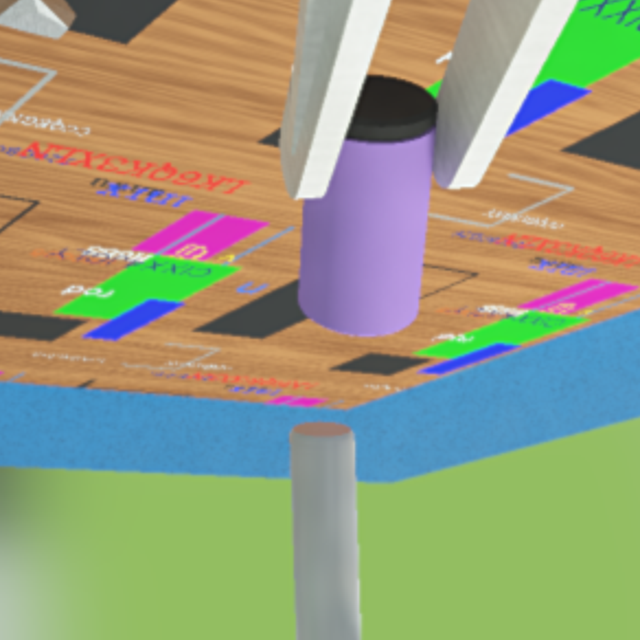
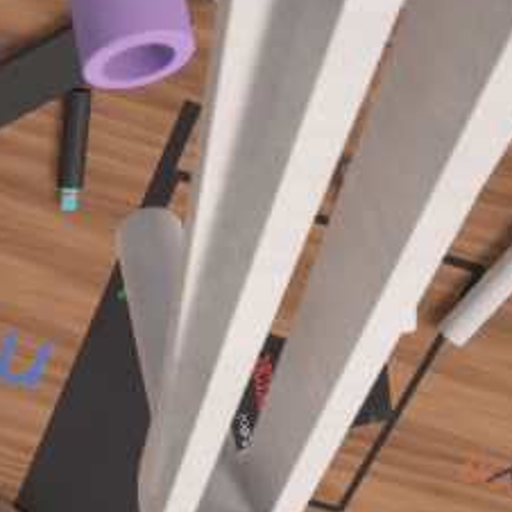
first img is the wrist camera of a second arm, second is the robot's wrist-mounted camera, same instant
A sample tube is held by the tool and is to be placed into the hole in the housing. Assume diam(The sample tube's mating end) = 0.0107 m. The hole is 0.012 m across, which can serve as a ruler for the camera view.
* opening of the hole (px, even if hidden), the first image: (357, 304)
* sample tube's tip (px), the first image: (321, 428)
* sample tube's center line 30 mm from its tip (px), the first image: (327, 607)
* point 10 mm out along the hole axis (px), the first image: (353, 357)
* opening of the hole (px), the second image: (138, 62)
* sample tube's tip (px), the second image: (147, 228)
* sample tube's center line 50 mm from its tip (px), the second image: (205, 486)
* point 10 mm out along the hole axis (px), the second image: (149, 119)
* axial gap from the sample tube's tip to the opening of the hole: 26.8 mm
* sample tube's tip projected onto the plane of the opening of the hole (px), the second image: (118, 77)
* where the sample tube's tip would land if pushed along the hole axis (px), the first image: (330, 292)
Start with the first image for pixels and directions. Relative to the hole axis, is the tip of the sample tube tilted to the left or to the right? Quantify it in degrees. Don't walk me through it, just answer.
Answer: left, 6°
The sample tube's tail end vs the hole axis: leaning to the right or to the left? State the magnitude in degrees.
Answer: right, 6°
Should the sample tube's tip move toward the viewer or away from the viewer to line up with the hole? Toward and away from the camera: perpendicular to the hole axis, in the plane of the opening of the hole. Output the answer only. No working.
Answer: toward
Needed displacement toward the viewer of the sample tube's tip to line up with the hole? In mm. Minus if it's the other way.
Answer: 2.8
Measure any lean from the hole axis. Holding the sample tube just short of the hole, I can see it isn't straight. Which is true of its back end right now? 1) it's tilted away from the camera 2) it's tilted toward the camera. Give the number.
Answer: 2
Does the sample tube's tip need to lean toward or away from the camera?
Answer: It needs to lean toward the camera.
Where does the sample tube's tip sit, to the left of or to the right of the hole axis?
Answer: left
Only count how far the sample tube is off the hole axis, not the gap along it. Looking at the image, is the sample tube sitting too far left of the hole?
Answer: Yes
